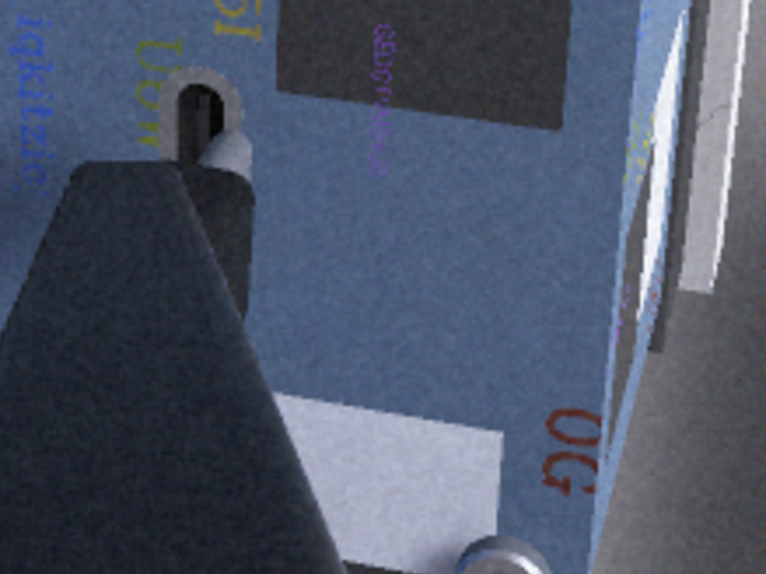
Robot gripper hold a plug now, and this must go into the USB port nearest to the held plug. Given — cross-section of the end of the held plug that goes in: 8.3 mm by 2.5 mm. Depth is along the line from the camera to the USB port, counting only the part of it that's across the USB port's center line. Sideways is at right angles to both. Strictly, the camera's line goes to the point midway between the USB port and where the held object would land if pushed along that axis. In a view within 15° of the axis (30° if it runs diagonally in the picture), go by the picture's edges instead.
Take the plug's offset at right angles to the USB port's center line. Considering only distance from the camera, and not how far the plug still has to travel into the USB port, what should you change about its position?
Move it farther from the camera
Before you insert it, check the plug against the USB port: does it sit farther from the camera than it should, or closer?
Closer
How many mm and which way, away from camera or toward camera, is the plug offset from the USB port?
2.9 mm toward the camera.
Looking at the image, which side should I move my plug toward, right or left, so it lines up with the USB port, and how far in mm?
Left, 3.0 mm
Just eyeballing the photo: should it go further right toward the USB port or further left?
It should go further left.
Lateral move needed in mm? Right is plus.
-3.0 mm
